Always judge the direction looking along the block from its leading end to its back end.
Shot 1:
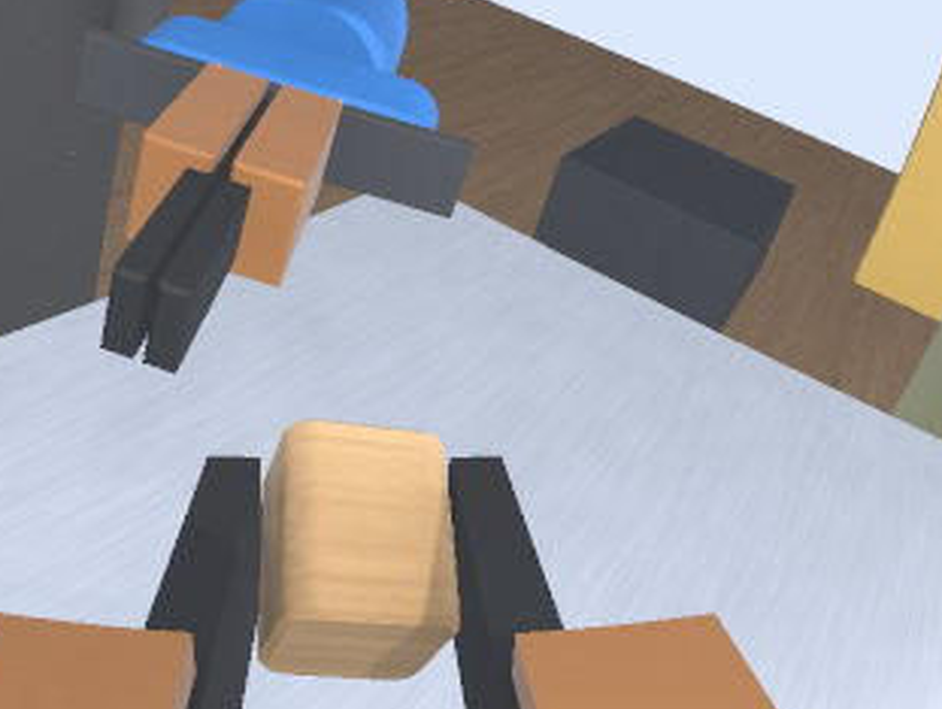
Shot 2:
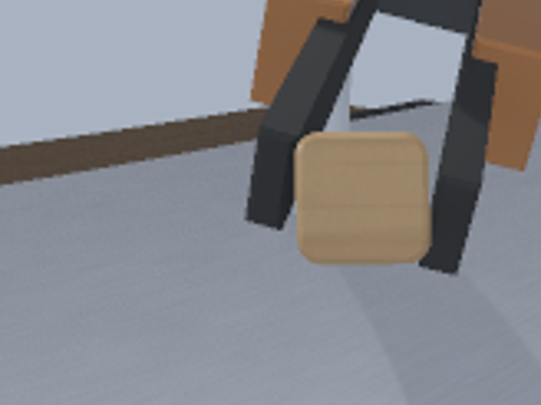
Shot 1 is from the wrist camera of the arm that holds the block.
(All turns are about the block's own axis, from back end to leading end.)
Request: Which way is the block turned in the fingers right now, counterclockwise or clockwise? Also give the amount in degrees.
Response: 15 deg counterclockwise
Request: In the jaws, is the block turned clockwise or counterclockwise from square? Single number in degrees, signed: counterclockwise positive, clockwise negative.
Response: 15
